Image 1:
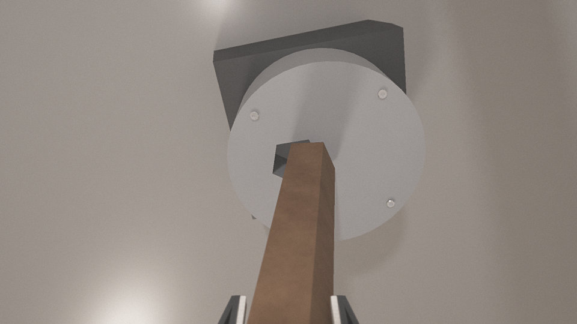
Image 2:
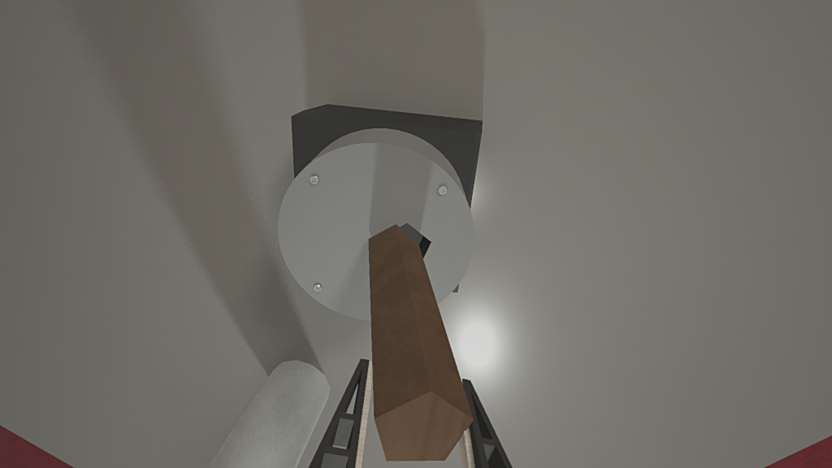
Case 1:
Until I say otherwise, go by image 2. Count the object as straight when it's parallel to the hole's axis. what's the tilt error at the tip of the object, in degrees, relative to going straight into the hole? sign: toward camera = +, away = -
-2°
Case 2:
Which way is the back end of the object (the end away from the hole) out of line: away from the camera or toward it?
Toward it
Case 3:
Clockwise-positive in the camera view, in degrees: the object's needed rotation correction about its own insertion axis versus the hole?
-4°
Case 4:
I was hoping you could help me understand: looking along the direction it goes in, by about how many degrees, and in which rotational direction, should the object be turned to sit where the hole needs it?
4° counterclockwise
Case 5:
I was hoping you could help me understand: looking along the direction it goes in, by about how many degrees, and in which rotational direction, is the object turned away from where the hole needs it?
4° clockwise
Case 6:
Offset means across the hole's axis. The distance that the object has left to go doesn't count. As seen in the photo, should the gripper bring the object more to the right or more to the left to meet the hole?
It should bring it more to the right.
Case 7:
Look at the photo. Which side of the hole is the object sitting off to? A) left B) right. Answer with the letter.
A
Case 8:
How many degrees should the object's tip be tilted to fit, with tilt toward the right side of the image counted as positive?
7°
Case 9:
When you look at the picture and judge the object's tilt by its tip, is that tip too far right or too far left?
The tip is too far left.
